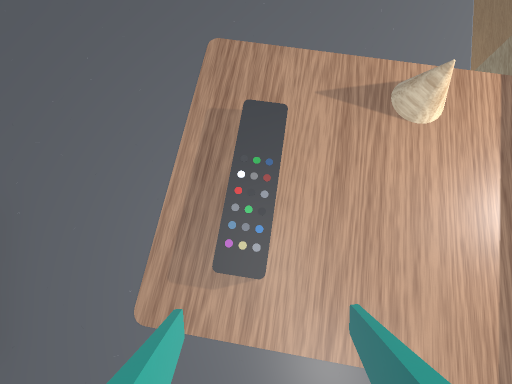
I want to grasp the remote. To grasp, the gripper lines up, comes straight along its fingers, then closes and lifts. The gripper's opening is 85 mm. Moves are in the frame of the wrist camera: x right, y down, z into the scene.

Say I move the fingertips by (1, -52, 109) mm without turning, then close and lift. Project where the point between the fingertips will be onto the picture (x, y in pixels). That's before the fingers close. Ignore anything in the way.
(262, 206)

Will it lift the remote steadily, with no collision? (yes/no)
yes

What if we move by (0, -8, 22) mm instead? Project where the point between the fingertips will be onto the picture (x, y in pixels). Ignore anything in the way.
(265, 289)

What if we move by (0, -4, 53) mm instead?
(263, 278)

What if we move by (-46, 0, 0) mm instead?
(176, 320)

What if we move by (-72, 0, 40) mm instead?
(154, 291)

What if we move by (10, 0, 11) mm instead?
(283, 311)

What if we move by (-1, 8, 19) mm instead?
(263, 319)

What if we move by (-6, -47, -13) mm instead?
(253, 232)
